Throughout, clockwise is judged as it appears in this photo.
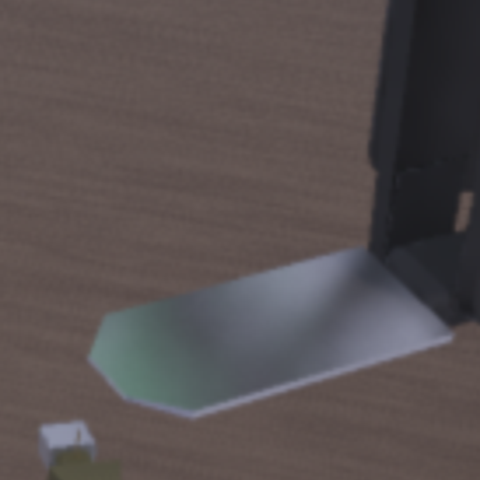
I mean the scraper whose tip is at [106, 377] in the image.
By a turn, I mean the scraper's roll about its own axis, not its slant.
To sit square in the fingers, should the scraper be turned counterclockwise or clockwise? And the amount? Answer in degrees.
16 degrees counterclockwise
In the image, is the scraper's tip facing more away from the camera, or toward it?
toward
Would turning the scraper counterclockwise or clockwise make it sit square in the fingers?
counterclockwise
